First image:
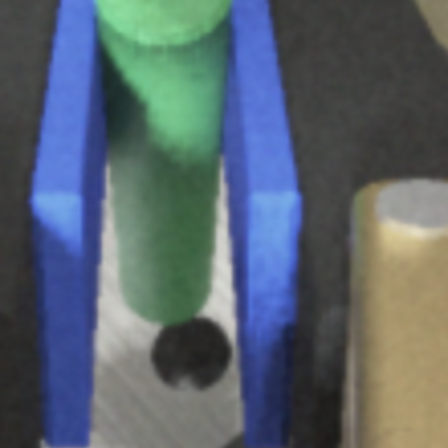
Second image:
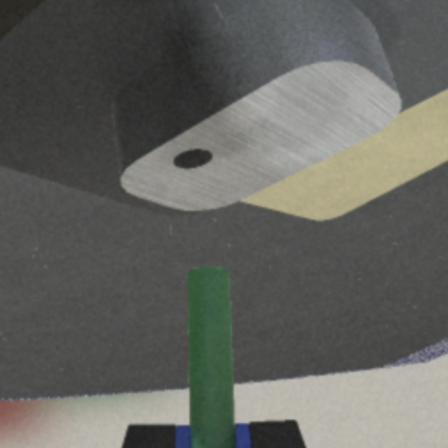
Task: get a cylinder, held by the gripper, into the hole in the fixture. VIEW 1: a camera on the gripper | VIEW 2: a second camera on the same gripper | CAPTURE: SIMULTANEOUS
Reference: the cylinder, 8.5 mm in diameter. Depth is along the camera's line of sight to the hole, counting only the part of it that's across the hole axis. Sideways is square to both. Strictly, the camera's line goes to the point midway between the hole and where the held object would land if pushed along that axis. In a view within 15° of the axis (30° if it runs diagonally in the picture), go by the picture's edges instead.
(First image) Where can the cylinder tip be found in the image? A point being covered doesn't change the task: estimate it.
[166, 282]
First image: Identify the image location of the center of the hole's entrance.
[191, 353]
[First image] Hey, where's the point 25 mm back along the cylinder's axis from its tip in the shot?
[165, 174]
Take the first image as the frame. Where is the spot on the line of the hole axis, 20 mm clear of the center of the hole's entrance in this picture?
[163, 291]
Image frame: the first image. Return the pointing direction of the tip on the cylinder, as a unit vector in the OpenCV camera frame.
[0.00, 0.45, 0.89]
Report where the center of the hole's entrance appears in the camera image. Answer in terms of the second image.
[192, 159]
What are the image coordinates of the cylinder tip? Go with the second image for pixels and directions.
[208, 272]
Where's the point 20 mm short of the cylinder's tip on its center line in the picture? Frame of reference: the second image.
[210, 370]
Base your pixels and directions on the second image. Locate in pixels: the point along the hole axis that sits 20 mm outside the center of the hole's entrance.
[208, 243]
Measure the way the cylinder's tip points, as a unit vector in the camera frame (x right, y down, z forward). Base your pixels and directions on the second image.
[-0.03, -0.92, 0.39]
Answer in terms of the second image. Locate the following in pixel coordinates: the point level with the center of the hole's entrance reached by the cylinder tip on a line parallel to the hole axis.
[187, 156]
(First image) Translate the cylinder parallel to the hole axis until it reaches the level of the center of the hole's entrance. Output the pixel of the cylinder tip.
[202, 366]
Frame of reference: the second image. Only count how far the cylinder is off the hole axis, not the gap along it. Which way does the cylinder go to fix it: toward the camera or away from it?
Away from the camera, 1.6 mm.
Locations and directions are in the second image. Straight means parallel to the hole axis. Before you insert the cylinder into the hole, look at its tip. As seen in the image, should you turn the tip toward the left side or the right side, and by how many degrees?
The left side, 8.2 degrees
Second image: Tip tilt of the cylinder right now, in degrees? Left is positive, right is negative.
-8.2°
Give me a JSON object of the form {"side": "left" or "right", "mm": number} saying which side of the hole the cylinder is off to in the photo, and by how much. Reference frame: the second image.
{"side": "left", "mm": 1.1}
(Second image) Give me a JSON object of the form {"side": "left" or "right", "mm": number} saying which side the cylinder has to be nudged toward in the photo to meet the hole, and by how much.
{"side": "right", "mm": 1.1}
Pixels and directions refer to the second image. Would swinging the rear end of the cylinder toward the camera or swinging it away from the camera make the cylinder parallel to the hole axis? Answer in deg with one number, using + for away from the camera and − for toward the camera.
0.8
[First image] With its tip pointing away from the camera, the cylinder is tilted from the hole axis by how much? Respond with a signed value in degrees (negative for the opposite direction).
3.5
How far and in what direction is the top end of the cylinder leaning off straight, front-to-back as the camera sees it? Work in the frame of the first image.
3.5° toward the camera
